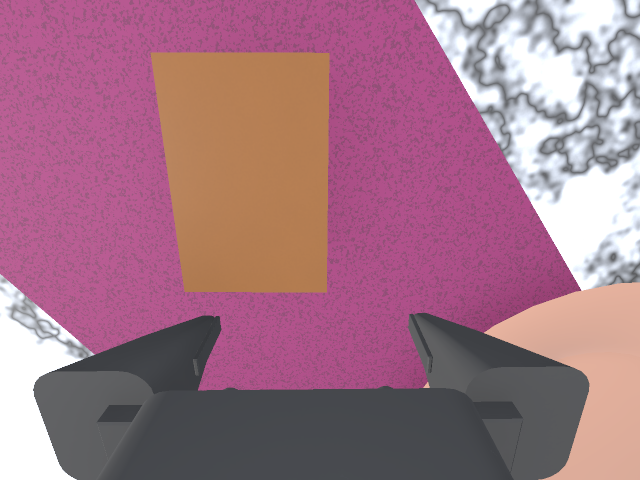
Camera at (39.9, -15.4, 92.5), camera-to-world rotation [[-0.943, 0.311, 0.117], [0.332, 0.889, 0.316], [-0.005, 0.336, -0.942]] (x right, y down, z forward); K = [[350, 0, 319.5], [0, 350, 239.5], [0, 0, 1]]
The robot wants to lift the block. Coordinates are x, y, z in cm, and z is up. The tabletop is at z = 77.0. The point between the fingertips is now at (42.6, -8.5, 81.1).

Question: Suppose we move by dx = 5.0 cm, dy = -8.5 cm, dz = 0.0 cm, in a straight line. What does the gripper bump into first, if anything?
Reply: The block
